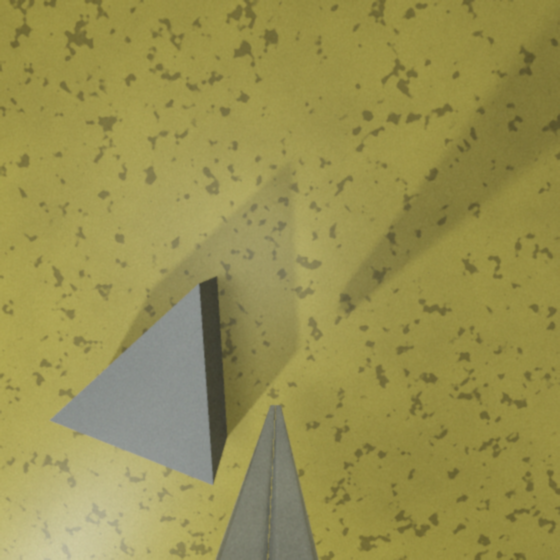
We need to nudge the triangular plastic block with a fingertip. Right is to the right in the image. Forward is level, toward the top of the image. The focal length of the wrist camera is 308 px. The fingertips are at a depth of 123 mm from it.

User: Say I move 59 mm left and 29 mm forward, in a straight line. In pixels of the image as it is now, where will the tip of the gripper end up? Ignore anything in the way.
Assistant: (124, 340)

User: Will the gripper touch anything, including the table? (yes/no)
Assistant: yes

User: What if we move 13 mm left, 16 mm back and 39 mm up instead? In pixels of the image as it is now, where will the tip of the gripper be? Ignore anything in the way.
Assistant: (226, 539)

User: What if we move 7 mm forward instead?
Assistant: (275, 396)
